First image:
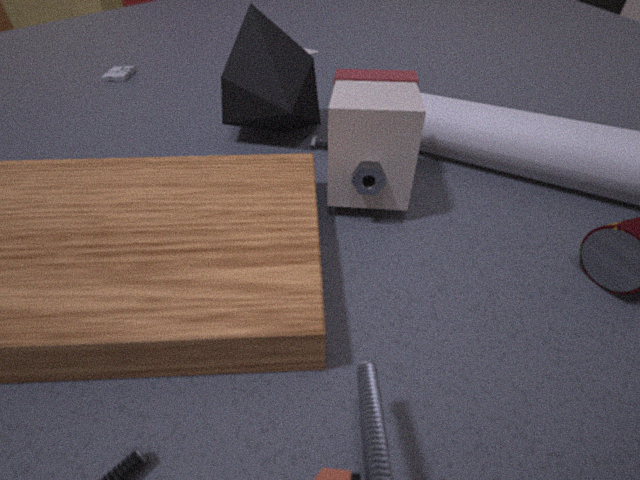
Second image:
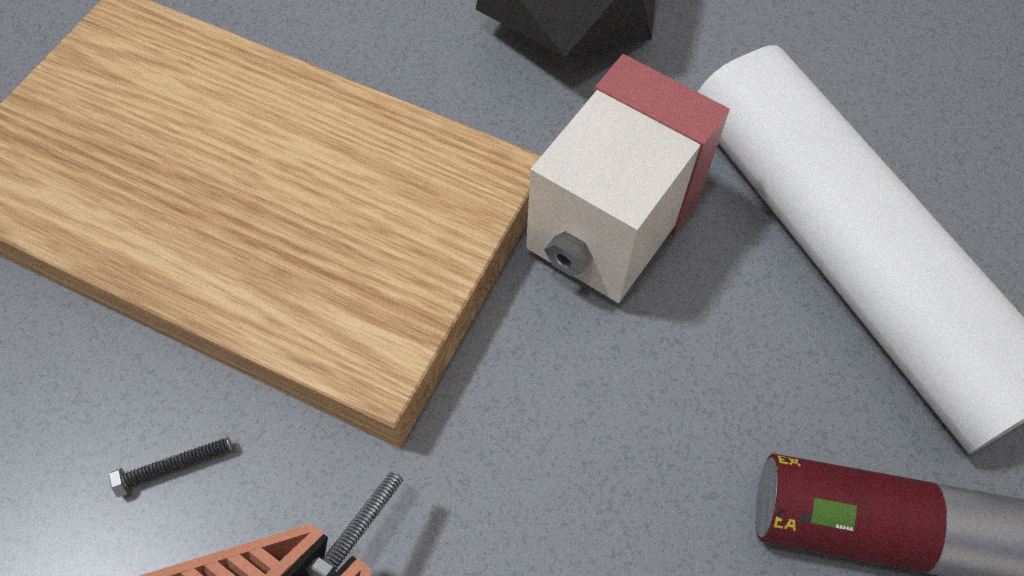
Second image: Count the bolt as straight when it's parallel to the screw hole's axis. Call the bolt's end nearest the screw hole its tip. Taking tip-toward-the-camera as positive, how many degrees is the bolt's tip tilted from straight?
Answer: -15 degrees
